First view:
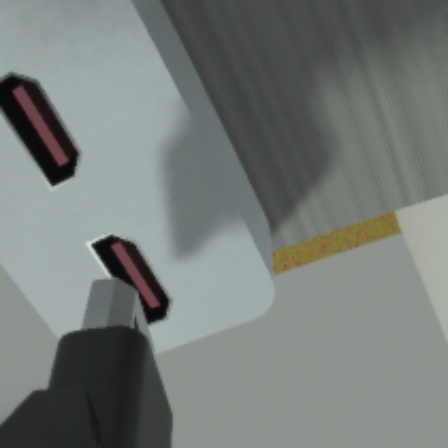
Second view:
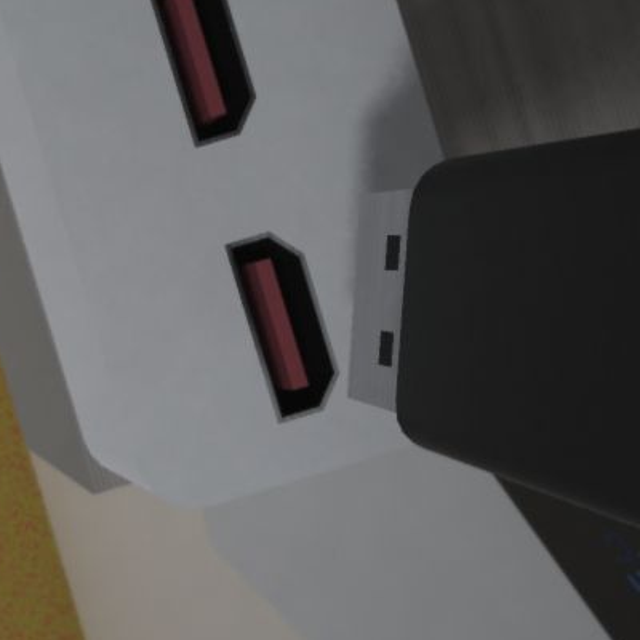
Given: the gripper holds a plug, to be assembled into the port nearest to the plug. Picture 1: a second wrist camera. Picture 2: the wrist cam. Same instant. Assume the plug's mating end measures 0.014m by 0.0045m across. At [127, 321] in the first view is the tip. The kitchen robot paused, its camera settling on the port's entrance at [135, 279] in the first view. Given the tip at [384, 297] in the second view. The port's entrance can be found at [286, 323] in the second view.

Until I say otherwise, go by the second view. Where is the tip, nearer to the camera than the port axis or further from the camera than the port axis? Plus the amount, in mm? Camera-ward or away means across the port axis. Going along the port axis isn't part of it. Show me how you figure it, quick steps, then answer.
The second view: tip at [384, 297], port at [286, 323]
The first view: tip at [127, 321], port at [135, 279]
Let g be the gap along the axis, d the offset away from the second view's camera, and s the offset downward in the second view
s ≈ -1.5 mm
In the second view it looks 6.1 mm out along the axis: 0.45 g + 0.89 d + 0.02 s = 6.1
In the first view it looks 5.0 mm out along the axis: 0.57 g - 0.38 d + 0.73 s = 5.0
Solving: g = 11.4 mm, d = 1.1 mm
So: 1.1 mm further
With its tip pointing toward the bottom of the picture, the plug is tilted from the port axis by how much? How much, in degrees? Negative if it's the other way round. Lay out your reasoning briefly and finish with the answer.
Tip at [384, 297]
10 mm back along its center line: [490, 307]
If it were straight, that would be at [492, 287]
The difference has a component of 19.4 px toward the bottom of the picture
At about 17.49 px/mm, that's 19.4 / 17.49 = 1.1 mm
Its back end leans asin(1.1 / 10) = 6° that way, so its tip points toward the top of the picture
So: -6
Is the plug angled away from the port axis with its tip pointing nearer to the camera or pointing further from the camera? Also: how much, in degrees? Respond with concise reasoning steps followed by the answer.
Tip at [384, 297]
10 mm back along its center line: [490, 307]
If it were straight, that would be at [492, 287]
The difference has a component of 2.4 px nearer to the camera
At about 17.49 px/mm, that's 2.4 / 17.49 = 0.1 mm
Its back end leans asin(0.1 / 10) = 1° that way, so its tip points further from the camera
So: 1° further
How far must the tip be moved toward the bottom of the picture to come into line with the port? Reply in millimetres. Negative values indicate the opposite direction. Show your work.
Tip at [384, 297], port at [286, 323]
Gap along the axis ≈ 11.5 mm
Pushed straight in, it lands at [297, 304]
Its miss has a component of 18.4 px toward the top of the picture
Scale that way ≈ 11.99 px/mm
Offset = 18.4 / 11.99 = 1.5 mm
So: +1.5
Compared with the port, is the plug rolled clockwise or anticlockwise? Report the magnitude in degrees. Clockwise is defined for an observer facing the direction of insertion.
17° clockwise
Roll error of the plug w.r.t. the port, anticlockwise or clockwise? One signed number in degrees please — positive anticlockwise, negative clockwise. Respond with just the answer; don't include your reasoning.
-17
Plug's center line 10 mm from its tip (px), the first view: [117, 387]
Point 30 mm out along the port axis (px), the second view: [608, 310]
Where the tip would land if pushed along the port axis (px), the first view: [139, 268]
